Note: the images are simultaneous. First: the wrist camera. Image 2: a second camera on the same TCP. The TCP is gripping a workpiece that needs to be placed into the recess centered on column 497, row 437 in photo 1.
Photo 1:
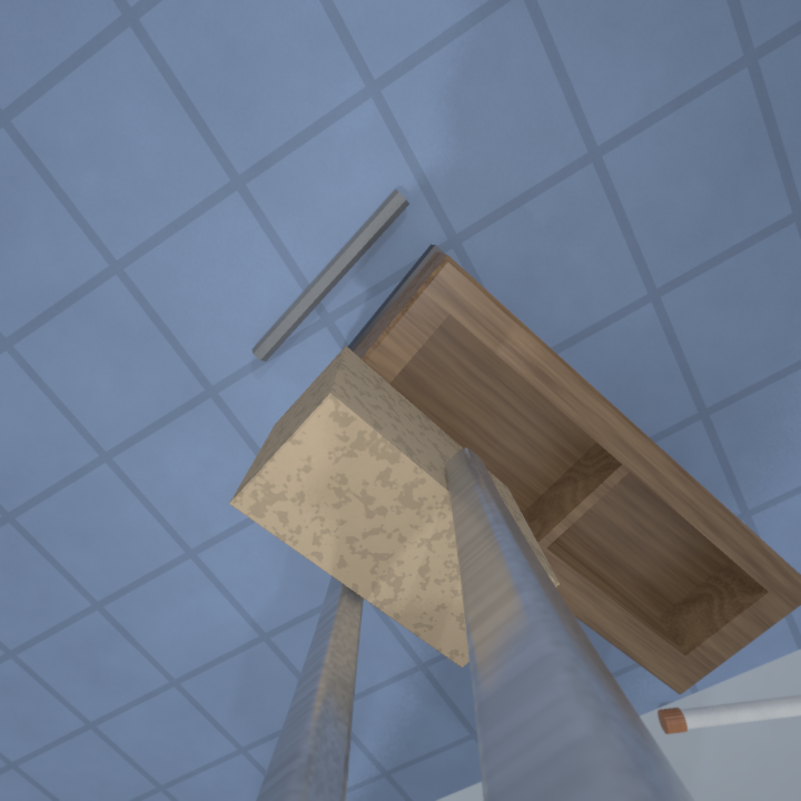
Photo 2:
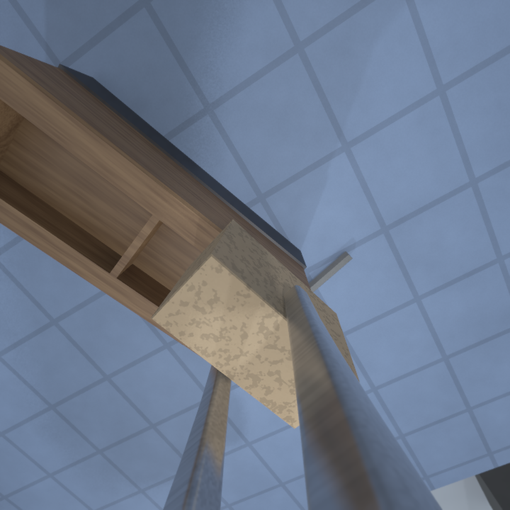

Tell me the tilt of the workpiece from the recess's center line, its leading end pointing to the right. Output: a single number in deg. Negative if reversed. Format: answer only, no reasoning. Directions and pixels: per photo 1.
-3

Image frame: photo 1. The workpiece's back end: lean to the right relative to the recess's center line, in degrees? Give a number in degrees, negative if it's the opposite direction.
3
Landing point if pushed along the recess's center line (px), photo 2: [263, 287]
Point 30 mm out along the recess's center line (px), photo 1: [523, 491]
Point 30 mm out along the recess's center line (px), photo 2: [183, 334]
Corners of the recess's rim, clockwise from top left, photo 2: [159, 220], [280, 312], [234, 359], [116, 278]
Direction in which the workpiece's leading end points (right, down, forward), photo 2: [0.05, -0.35, 0.94]
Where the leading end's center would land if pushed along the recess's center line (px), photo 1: [396, 452]
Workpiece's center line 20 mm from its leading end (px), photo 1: [399, 492]
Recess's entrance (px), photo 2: [200, 295]
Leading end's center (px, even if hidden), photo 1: [396, 456]
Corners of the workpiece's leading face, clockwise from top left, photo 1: [346, 347], [505, 487], [438, 549], [277, 423]

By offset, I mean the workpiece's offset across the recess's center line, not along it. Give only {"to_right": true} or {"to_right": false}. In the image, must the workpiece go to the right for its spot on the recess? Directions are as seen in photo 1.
{"to_right": true}

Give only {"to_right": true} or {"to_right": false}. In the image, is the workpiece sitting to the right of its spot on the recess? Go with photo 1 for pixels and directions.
{"to_right": false}
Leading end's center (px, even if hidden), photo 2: [263, 290]

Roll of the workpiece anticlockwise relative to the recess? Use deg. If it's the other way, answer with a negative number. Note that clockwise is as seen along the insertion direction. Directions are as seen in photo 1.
-3

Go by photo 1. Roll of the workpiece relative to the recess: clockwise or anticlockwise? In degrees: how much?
Clockwise, 3°
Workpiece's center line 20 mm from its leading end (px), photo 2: [261, 314]

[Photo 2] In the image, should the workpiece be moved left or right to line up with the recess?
Left

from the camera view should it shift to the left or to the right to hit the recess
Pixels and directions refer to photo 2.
to the left

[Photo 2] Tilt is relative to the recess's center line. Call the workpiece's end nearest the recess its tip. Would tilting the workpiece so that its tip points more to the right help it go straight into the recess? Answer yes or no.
no

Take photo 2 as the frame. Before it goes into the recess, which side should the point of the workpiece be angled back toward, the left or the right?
It should be angled back toward the left.
